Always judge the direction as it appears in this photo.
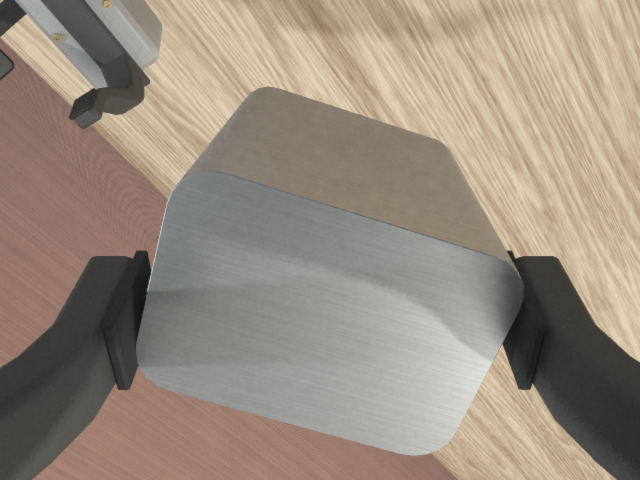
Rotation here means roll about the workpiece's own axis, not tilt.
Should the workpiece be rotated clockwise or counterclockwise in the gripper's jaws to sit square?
Counterclockwise
